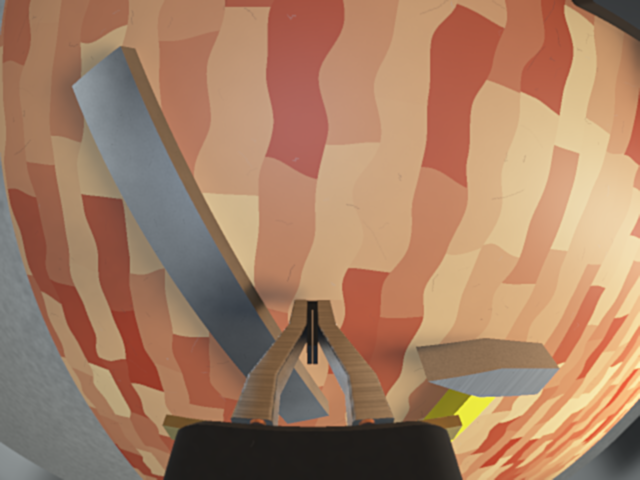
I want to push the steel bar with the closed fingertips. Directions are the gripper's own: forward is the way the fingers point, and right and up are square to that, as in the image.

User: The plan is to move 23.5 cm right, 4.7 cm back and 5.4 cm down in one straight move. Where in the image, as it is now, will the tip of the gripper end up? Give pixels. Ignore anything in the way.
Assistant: [615, 376]

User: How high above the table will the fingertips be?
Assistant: 5.6 cm

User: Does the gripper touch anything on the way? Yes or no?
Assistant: No

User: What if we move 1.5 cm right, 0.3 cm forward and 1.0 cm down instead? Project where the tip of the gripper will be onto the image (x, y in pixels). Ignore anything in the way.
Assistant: [340, 319]

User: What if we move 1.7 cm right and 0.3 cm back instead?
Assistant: [345, 312]
